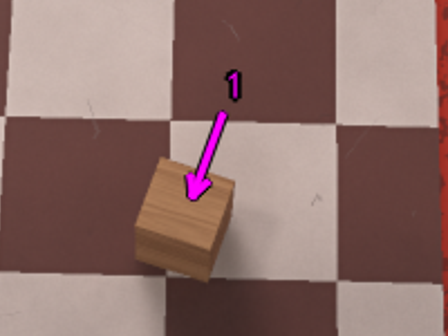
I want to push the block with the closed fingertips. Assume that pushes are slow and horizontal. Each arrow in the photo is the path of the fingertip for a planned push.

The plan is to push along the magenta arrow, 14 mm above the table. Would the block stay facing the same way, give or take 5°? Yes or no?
Yes
